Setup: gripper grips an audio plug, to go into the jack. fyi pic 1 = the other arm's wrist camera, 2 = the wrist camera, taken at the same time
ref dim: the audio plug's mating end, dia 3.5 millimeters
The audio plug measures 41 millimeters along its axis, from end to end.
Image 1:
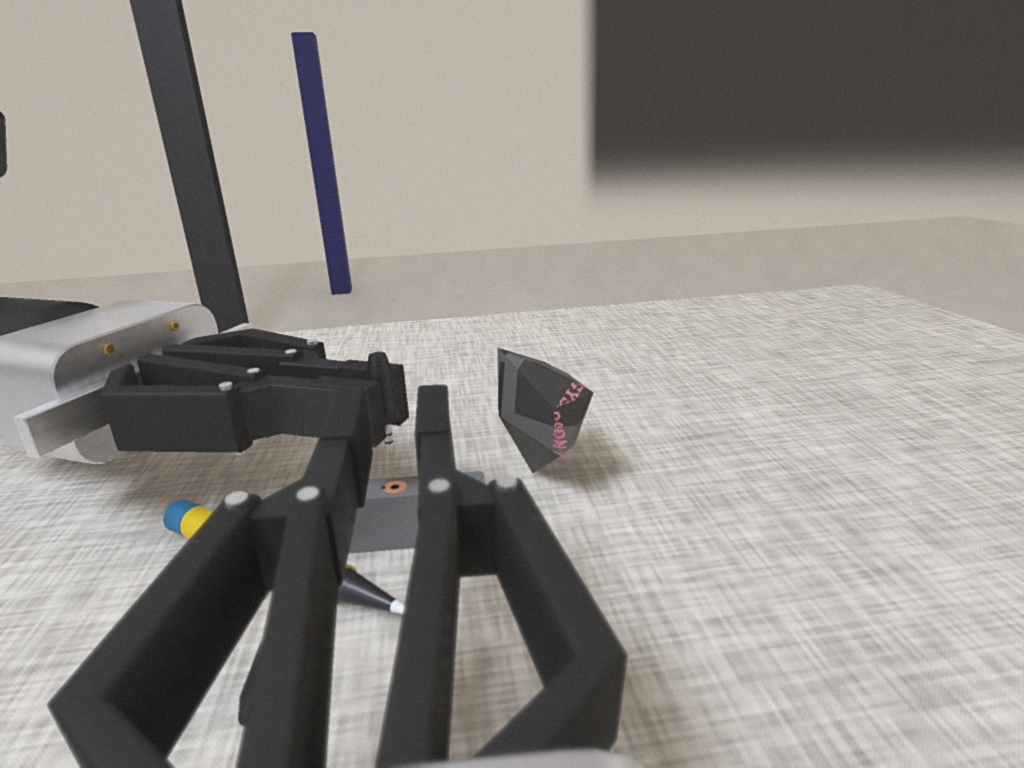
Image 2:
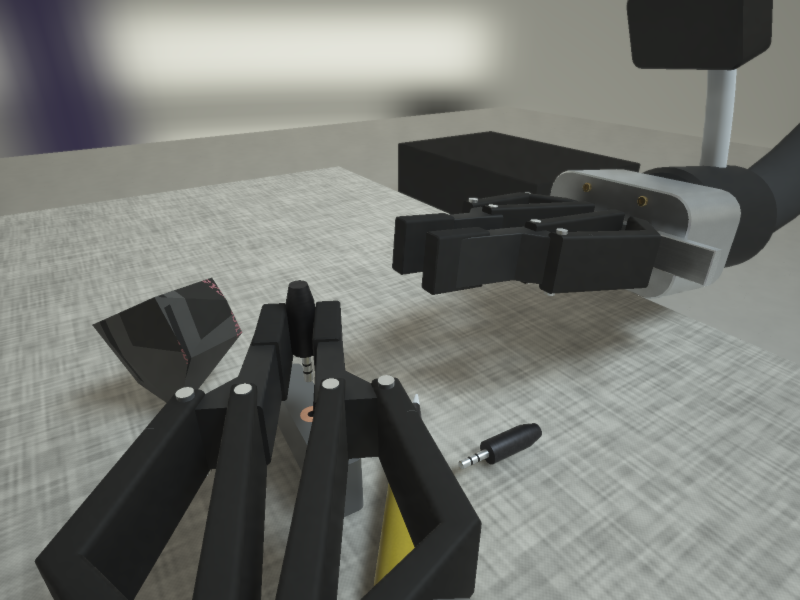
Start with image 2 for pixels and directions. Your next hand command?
It's lined up and straight, so push it straight in.
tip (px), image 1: [390, 451]
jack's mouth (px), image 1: [394, 487]
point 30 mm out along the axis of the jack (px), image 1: [386, 421]
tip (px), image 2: [308, 380]
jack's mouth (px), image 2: [312, 413]
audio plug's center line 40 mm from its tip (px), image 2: [298, 288]
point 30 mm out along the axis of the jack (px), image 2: [305, 351]
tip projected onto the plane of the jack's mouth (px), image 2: [312, 413]
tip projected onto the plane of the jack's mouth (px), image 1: [394, 486]
